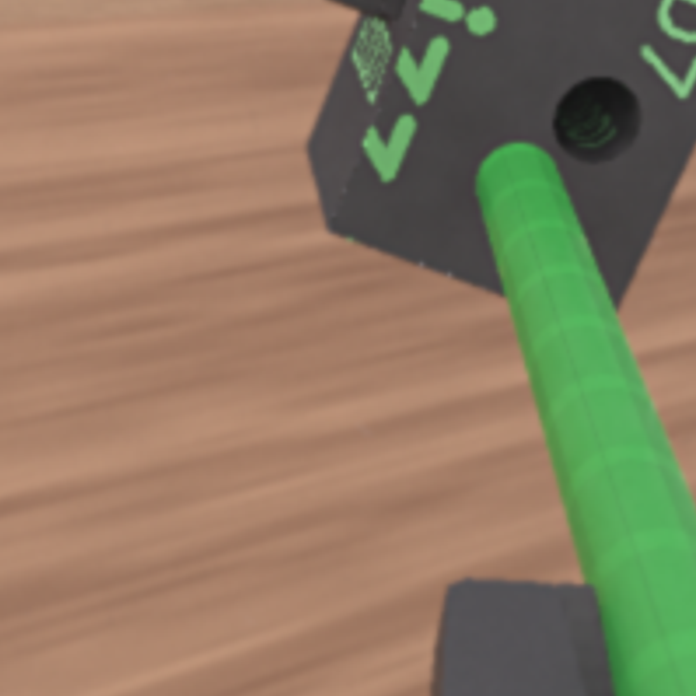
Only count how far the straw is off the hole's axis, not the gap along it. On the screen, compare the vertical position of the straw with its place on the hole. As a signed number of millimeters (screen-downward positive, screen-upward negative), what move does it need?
-4.6 mm
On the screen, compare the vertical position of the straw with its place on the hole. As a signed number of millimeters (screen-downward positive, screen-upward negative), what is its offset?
+4.6 mm
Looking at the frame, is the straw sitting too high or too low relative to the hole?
Too low
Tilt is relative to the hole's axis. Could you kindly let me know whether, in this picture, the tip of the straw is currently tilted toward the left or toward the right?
The tip is tilted toward the right.
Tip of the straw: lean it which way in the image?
Left
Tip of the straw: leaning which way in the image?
Right
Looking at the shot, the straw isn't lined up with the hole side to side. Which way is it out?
Left
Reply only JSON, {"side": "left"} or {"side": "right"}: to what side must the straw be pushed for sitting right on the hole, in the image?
{"side": "right"}
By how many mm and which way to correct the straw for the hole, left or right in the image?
8.1 mm right
